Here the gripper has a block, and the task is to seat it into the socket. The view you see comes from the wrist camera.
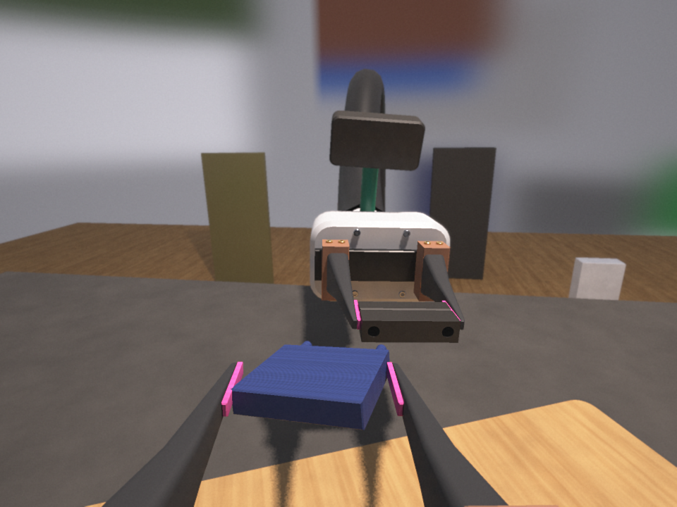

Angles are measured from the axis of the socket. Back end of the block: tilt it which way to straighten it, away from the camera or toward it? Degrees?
Away from the camera, 12°
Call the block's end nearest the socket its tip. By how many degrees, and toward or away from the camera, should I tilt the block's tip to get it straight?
12 degrees, toward the camera.
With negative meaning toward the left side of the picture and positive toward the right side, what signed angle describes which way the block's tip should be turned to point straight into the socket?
-18°
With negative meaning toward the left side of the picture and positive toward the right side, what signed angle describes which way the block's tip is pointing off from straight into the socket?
+18°
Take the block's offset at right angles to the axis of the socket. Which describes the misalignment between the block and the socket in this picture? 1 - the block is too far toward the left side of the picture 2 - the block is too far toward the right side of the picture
1
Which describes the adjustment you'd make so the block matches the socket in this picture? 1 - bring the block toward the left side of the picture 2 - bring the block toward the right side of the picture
2
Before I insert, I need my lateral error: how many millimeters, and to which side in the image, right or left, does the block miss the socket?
30 mm, left
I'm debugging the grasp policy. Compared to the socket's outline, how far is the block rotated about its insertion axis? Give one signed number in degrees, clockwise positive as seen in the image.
-7°
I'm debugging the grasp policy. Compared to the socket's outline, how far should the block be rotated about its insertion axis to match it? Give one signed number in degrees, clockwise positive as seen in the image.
7°
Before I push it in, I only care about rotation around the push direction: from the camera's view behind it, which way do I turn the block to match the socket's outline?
Clockwise
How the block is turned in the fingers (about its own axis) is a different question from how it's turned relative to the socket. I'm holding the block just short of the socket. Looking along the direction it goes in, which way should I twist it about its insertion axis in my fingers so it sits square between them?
Clockwise
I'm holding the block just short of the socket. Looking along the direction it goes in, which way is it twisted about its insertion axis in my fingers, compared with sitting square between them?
Counterclockwise
